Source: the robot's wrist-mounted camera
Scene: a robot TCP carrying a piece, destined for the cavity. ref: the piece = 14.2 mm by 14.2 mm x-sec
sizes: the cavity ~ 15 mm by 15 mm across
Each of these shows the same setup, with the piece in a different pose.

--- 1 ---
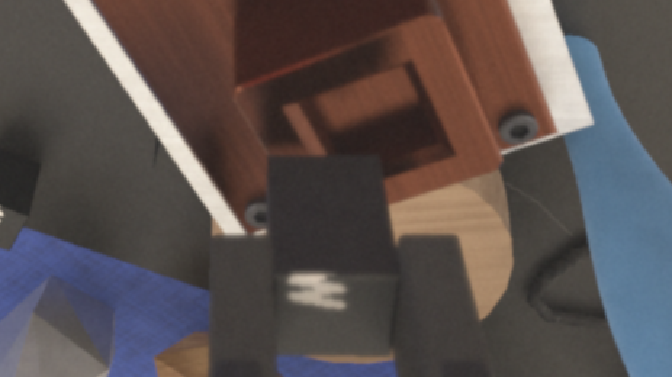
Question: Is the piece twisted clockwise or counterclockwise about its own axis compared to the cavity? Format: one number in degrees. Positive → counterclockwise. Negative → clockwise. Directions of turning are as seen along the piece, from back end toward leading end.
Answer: -25
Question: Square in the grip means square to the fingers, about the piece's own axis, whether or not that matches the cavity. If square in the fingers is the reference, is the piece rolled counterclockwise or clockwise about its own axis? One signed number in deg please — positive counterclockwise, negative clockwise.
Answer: 0
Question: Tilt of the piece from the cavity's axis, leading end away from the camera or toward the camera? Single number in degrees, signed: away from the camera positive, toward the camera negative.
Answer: 0
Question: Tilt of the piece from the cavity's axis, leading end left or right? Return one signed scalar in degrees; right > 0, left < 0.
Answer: 0

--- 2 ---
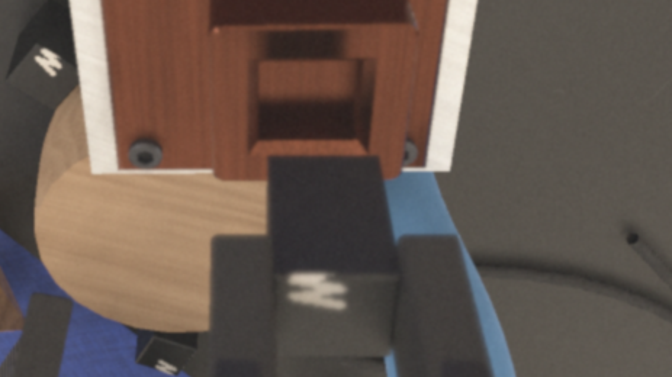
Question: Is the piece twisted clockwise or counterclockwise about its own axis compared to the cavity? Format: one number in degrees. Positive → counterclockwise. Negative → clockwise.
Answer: 0
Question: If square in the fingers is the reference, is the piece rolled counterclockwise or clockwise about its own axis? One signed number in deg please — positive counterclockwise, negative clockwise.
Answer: 0
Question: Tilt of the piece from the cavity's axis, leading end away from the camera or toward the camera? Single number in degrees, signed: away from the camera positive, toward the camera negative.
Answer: 0
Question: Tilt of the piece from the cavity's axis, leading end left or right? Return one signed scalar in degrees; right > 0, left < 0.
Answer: 0

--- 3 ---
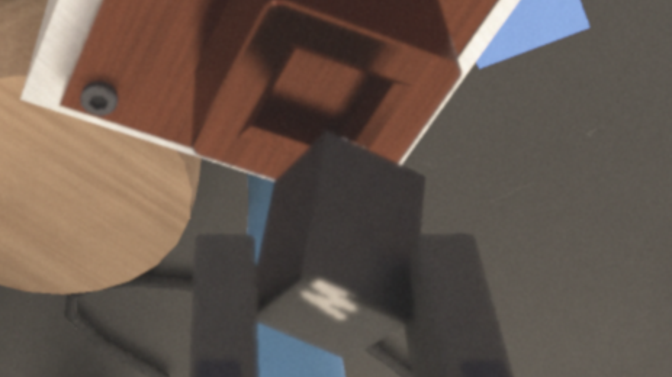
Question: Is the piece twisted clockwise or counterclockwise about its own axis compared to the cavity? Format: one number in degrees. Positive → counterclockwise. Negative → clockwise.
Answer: -3
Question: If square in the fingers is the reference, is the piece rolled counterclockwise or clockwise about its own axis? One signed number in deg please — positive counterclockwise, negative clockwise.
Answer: -26
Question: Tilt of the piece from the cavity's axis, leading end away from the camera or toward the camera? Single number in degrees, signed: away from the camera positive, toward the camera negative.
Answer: -11
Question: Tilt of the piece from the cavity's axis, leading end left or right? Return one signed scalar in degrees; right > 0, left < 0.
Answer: 14

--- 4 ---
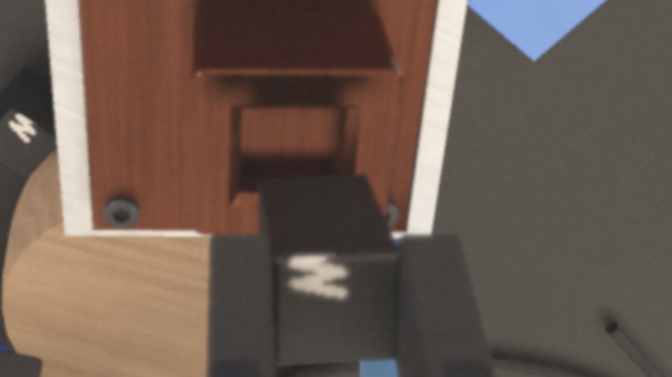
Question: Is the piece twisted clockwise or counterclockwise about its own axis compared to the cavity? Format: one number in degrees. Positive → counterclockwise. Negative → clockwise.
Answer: 2
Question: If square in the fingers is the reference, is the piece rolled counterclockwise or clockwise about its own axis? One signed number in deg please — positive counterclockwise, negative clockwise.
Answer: 1
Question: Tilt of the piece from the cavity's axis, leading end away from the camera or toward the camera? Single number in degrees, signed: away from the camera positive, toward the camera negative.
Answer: 10
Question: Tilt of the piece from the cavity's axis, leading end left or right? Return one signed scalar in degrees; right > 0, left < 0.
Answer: -4

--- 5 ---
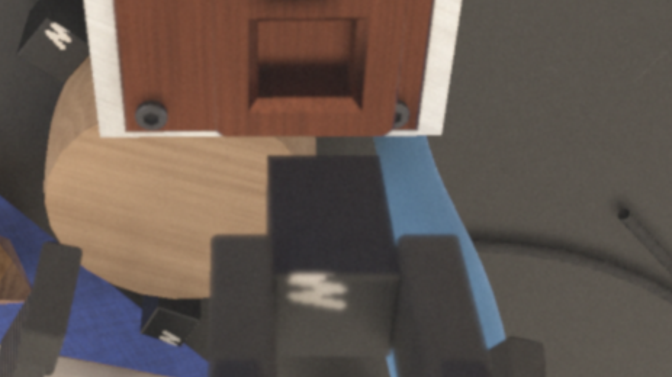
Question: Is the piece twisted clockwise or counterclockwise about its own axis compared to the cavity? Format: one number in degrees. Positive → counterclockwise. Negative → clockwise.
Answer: 0
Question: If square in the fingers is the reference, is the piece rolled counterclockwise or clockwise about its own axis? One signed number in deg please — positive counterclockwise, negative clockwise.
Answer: 0
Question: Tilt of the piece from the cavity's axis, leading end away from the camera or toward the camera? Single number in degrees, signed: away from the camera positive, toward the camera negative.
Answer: 0
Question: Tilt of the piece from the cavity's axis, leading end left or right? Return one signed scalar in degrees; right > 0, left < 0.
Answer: 0

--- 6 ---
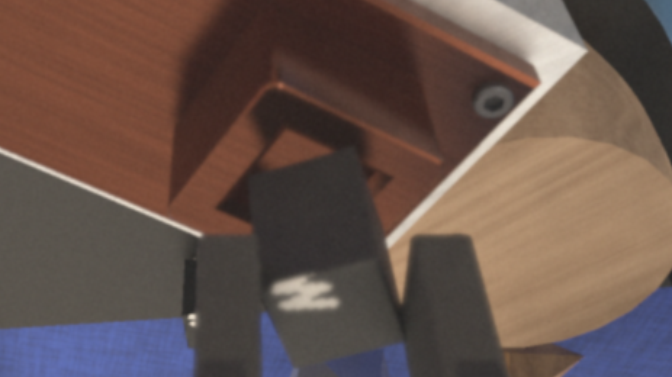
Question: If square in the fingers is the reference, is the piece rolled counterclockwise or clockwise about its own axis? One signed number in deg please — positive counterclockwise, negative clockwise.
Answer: 19
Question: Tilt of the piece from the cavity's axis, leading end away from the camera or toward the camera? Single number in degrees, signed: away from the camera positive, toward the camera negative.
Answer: 3
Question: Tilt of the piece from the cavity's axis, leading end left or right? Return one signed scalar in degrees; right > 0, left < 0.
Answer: -2

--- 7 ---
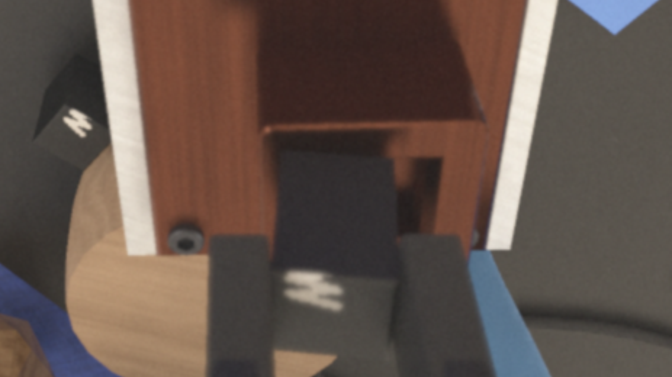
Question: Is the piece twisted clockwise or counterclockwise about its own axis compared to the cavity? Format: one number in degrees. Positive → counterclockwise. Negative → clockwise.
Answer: -1
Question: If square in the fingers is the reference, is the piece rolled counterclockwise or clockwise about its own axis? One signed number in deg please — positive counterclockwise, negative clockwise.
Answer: 0
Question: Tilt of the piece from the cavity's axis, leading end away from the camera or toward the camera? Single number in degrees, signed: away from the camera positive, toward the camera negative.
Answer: 0
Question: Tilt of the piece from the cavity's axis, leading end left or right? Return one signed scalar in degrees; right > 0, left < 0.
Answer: 6

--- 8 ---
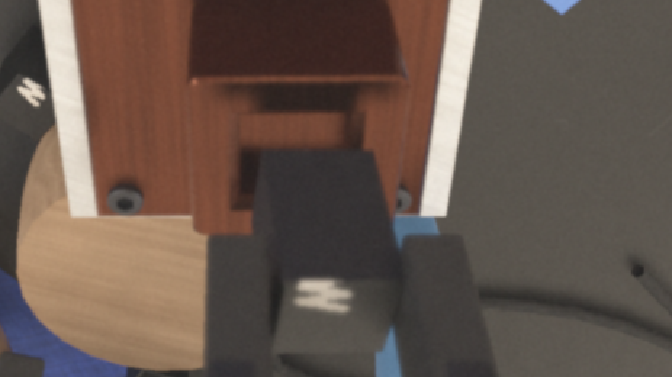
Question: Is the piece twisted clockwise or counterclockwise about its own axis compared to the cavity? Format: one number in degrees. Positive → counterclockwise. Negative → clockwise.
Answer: -6
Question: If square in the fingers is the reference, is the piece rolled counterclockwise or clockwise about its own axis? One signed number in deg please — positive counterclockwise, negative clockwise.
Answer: -6
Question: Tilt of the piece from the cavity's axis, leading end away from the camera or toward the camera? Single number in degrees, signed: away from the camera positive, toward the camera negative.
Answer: -6
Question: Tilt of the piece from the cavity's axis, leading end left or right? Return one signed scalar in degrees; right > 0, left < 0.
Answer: -4
